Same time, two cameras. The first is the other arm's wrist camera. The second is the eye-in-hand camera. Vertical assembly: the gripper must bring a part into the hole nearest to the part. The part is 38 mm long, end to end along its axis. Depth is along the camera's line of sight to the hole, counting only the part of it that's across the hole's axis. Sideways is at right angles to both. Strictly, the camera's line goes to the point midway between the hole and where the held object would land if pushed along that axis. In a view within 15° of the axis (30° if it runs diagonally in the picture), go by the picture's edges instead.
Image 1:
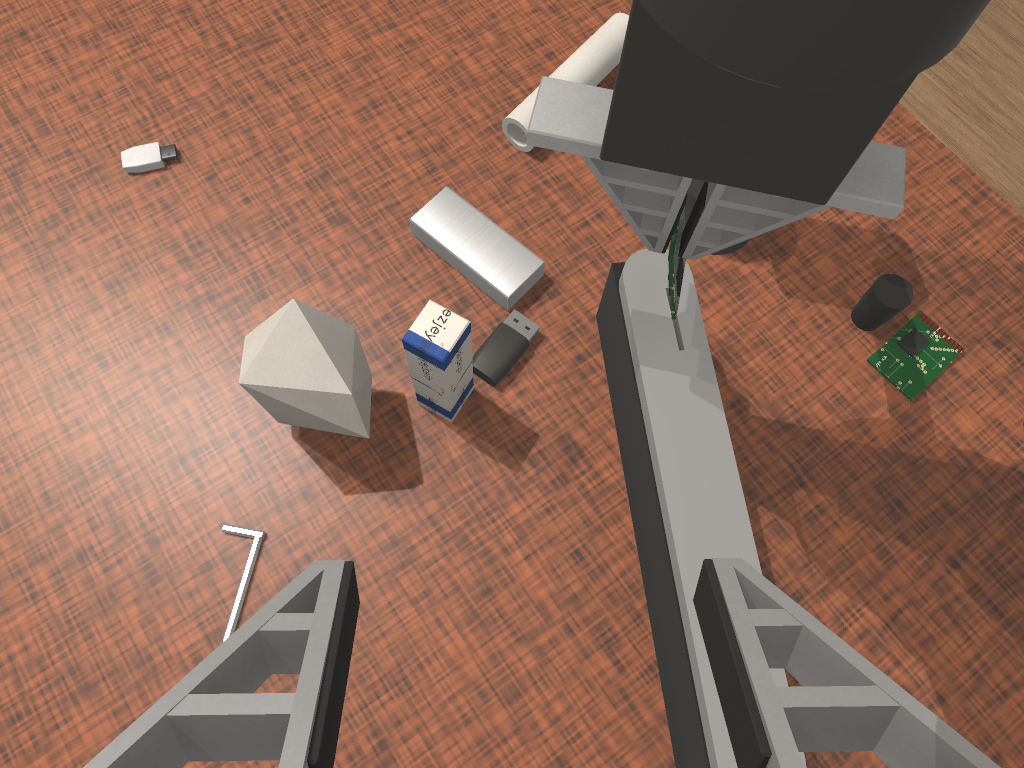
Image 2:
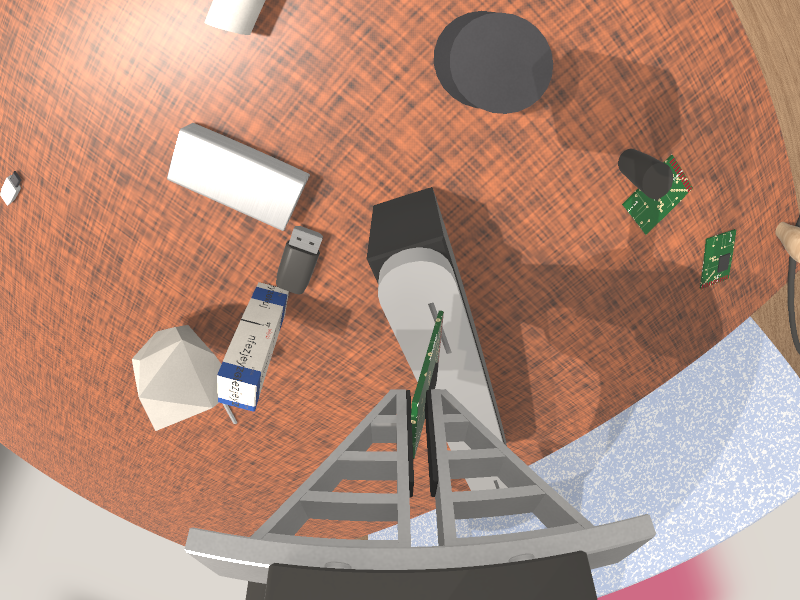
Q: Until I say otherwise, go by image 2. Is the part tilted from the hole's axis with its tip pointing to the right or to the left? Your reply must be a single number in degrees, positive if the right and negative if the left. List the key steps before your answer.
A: Tip at [438, 341]
30 mm back along its center line: [419, 410]
If it were straight, that would be at [447, 415]
The difference has a component of 27.2 px to the left
At about 3.68 px/mm, that's 27.2 / 3.68 = 7.4 mm
Its rear end leans asin(7.4 / 30) = 14° that way, so its tip points to the right
=> 14
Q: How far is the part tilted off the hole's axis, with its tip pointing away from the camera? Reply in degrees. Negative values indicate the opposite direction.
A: 4
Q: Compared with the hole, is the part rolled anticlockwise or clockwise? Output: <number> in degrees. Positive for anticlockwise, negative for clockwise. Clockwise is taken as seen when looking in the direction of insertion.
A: -20
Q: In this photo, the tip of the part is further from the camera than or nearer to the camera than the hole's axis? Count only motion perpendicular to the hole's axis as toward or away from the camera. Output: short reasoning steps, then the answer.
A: Image 2: tip at [438, 341], hole at [440, 329]
Image 1: tip at [678, 289], hole at [674, 318]
Let g be the gap along the axis, d the offset away from image 2's camera, and s the offset to the right in image 2
s ≈ -1.2 mm
In image 2 it looks 3.6 mm out along the axis: 0.66 g + 0.75 d = 3.6
In image 1 it looks 9.8 mm out along the axis: 0.49 g - 0.78 d + 0.38 s = 9.8
Solving: g = 11.9 mm, d = -5.7 mm
=> Nearer
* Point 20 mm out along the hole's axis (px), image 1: [688, 292]
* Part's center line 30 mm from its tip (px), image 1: [676, 238]
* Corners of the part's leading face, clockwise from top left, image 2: [438, 309], [444, 310], [438, 368], [433, 367]
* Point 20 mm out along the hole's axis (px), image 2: [446, 370]
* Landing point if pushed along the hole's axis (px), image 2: [435, 318]
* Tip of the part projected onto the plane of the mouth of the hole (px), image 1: [671, 304]
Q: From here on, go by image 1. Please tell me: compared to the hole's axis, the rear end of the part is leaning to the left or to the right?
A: Left
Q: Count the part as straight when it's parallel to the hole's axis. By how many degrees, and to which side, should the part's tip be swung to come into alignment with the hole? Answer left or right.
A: 15 degrees, left
